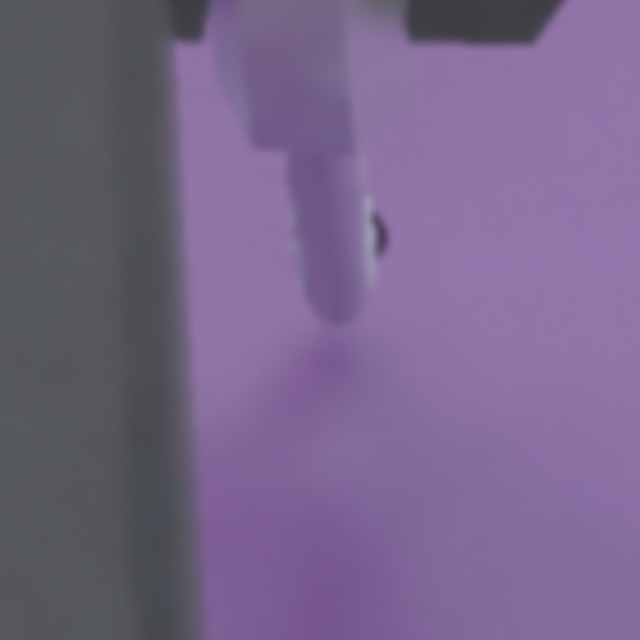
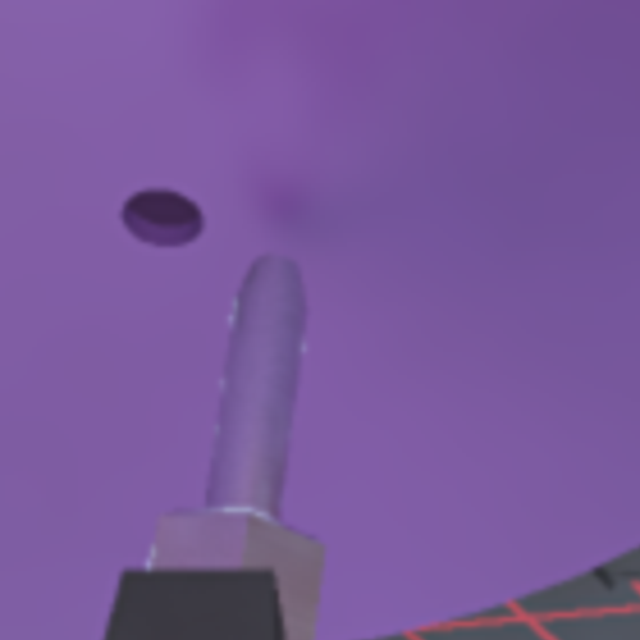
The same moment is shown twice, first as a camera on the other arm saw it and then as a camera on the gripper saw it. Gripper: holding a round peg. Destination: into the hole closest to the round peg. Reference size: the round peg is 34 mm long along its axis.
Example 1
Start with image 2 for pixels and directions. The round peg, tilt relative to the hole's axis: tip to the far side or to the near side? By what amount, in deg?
Near side, 11°
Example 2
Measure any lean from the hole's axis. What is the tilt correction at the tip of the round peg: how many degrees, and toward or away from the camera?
11° away from the camera
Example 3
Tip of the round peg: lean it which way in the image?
Left
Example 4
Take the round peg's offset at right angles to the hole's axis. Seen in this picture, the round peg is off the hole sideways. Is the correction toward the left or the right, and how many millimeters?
Toward the left, 7.0 mm
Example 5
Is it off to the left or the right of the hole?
right
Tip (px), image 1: (339, 306)
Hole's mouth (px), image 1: (346, 234)
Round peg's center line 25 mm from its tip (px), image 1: (309, 4)
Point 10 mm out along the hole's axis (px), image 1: (369, 131)
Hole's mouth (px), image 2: (162, 218)
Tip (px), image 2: (276, 267)
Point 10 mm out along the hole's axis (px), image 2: (150, 348)
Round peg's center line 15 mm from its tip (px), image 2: (245, 493)
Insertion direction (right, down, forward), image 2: [0.00, -0.89, 0.46]
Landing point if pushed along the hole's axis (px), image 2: (278, 235)
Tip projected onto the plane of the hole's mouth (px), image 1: (333, 331)
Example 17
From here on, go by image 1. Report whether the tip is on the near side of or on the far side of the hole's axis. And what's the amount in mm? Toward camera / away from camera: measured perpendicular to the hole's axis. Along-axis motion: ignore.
Near side, 7.0 mm
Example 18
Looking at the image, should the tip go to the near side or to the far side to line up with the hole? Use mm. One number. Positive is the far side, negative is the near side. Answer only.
7.0
